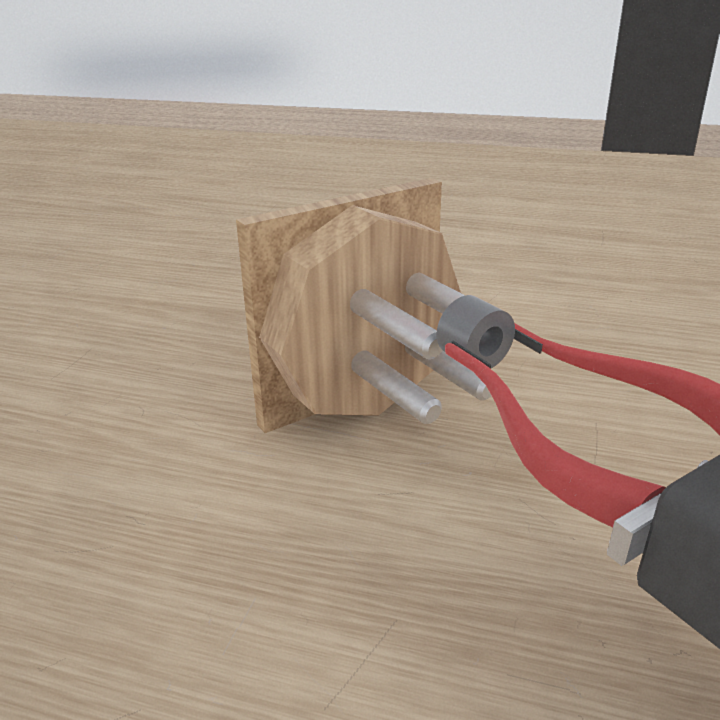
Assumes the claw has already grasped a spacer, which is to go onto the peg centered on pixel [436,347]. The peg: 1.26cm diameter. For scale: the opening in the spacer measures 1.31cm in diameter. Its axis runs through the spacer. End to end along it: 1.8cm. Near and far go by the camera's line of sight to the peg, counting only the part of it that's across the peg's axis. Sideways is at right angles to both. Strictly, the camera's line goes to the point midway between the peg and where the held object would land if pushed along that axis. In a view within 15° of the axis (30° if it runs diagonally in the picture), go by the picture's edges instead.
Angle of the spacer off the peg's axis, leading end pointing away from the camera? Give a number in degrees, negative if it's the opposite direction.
0
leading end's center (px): (460, 324)
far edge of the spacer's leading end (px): (477, 335)
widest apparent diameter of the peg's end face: 20 px
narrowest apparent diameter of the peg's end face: 13 px
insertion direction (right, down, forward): [-0.56, -0.40, 0.72]
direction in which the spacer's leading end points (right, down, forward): [-0.56, -0.40, 0.72]
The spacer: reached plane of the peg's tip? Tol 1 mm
no
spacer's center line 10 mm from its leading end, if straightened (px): (476, 333)
